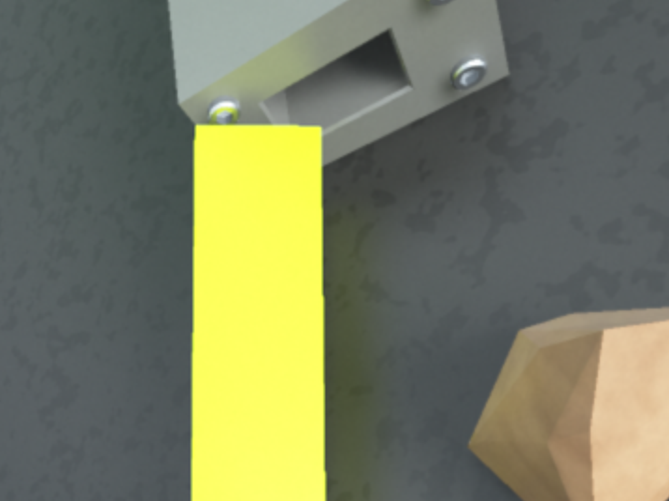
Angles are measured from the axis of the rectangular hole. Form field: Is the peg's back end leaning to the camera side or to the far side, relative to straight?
The back end leans 2° to the far side.
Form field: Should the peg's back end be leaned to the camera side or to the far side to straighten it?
The back end should be leaned 2° to the camera side.
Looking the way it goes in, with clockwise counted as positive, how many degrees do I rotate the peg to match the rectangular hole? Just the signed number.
-32
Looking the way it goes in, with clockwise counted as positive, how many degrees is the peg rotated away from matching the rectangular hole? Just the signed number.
+32
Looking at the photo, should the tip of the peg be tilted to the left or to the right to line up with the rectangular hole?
To the left.
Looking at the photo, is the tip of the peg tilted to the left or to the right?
To the right.
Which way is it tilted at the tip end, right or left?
right
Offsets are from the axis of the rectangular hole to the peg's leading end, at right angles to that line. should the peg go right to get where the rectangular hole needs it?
yes
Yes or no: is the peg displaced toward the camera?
No
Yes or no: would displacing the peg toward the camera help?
Yes
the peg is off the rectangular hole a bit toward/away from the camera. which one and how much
away, 3.6 mm
